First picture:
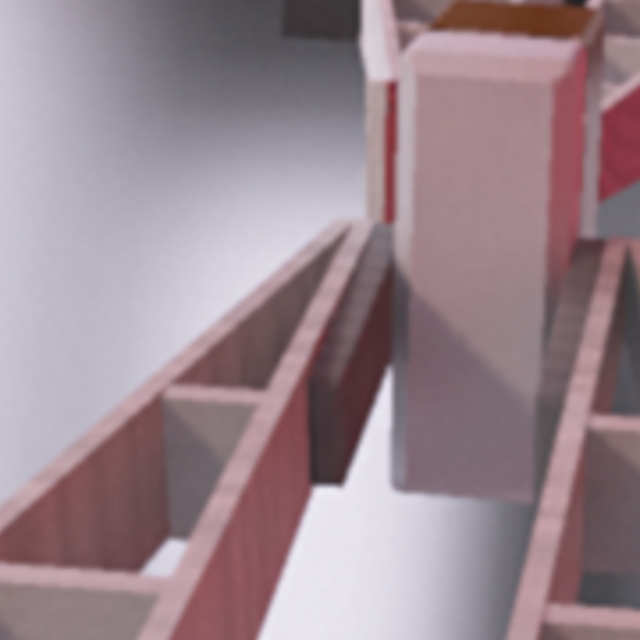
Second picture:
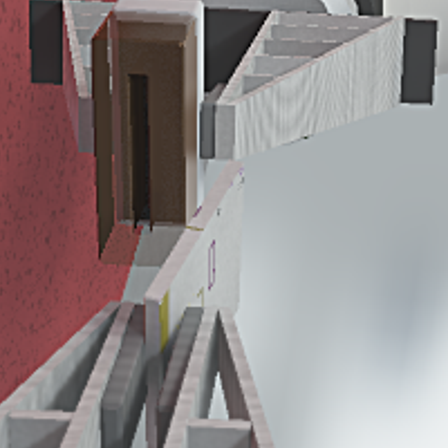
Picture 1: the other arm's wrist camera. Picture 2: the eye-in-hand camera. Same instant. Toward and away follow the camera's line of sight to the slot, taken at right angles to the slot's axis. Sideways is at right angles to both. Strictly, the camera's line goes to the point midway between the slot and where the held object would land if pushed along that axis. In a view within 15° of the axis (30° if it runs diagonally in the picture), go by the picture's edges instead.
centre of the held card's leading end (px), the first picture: (374, 211)
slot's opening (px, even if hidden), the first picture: (520, 204)
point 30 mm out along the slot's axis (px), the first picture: (561, 125)
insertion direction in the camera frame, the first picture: [-0.04, 0.24, -0.97]
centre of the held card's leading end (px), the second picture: (234, 235)
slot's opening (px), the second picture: (139, 157)
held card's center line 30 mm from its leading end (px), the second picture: (158, 368)
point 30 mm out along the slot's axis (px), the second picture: (100, 244)
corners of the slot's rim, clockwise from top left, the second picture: (128, 75), (146, 76), (149, 235), (133, 234)
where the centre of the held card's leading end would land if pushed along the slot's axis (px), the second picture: (243, 197)
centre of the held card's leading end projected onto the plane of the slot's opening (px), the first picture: (343, 252)

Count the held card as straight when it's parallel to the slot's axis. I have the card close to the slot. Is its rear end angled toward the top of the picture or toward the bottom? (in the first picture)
Bottom

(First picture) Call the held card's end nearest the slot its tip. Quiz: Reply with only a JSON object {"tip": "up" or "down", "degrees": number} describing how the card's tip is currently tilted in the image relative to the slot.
{"tip": "up", "degrees": 10}

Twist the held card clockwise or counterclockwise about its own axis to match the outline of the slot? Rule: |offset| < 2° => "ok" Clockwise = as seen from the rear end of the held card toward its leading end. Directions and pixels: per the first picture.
counterclockwise

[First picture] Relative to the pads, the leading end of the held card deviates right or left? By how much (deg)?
left, 12°

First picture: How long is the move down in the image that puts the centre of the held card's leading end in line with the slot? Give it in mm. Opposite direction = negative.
-4

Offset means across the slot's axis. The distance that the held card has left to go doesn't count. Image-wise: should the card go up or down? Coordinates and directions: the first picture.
Up

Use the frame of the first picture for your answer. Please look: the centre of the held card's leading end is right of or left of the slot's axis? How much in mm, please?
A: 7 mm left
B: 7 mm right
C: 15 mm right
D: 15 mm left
D

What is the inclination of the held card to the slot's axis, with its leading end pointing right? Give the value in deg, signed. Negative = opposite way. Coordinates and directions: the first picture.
-11

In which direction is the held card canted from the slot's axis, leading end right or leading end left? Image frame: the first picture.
left
